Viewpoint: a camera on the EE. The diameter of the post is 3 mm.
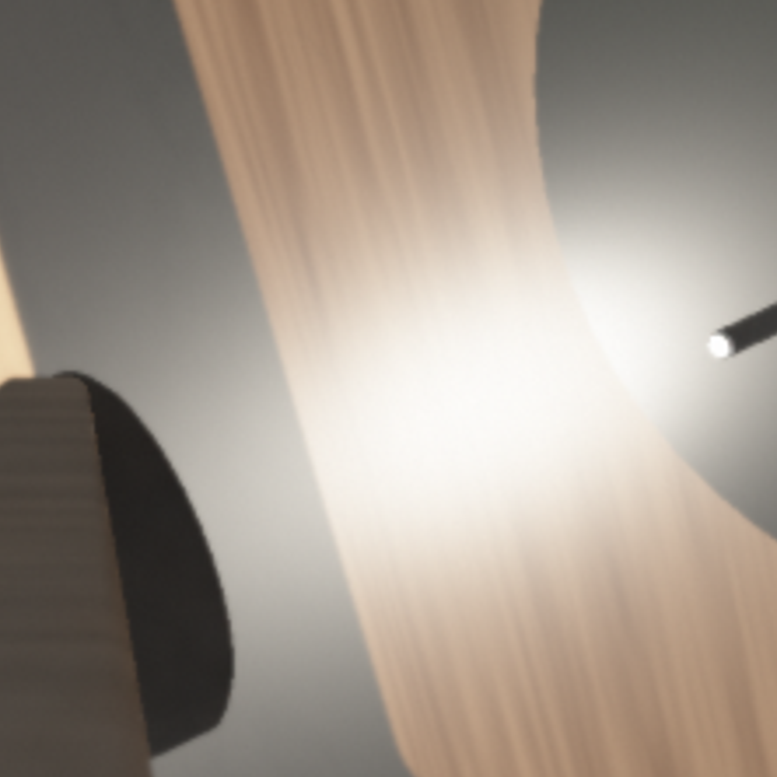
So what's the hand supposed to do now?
Swing the gripped workpiece's rear end 2 deg away from the camera, pivoting on its leading end. Shift the gripped workpiece 5 mm down in the image and 5 mm toward the camera. Then guide it straight on.

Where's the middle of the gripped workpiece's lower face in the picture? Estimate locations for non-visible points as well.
[134, 551]

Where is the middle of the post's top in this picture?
[718, 345]

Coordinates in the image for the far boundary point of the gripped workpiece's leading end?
[83, 578]

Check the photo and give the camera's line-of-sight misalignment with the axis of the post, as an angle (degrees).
47

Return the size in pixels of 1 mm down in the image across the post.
10.0

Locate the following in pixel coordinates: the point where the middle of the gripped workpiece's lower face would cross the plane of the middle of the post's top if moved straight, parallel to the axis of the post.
[665, 313]

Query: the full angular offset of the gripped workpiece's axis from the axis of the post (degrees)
3
